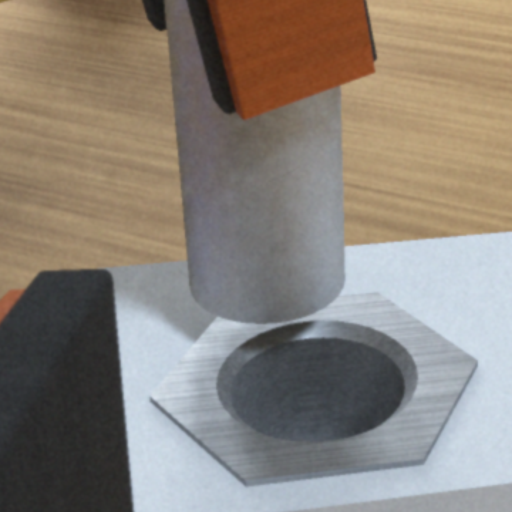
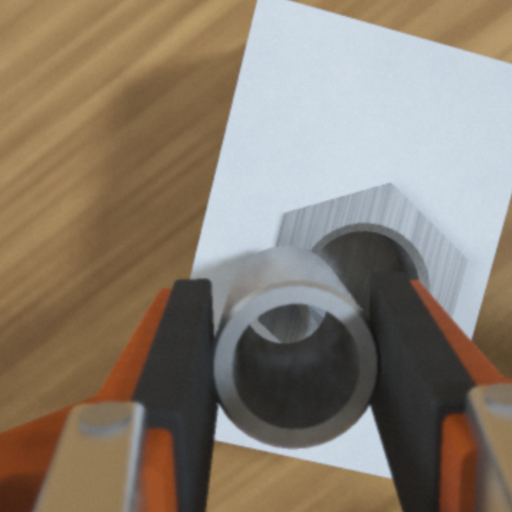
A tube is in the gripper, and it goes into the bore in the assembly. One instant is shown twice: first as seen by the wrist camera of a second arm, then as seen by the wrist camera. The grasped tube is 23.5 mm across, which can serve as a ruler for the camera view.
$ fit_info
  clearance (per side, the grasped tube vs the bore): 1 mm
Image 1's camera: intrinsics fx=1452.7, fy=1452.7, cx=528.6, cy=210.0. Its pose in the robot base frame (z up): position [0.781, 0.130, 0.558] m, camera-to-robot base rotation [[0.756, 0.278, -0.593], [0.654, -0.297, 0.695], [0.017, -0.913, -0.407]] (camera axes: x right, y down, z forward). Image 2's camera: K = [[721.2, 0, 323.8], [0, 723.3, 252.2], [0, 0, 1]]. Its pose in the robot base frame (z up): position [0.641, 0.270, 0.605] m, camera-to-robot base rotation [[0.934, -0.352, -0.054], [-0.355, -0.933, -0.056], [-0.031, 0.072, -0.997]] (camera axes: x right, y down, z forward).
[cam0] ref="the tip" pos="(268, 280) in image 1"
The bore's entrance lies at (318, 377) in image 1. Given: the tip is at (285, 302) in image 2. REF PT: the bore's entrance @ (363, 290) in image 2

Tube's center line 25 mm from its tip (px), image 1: (260, 134)
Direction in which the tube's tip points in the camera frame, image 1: [-0.04, 0.86, 0.51]
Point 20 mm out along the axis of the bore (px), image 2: (378, 305)
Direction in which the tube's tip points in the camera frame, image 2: [-0.08, -0.10, 0.99]
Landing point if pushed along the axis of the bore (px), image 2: (284, 296)
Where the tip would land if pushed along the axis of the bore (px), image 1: (270, 318)
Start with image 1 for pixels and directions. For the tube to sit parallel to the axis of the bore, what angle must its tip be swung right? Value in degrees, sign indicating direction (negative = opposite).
0
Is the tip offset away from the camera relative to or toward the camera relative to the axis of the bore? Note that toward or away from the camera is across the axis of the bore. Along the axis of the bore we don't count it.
Away
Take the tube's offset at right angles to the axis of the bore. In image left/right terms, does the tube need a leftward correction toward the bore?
No
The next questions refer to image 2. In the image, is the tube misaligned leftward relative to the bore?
Yes
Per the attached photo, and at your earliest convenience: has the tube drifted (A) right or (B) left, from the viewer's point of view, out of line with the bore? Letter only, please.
B
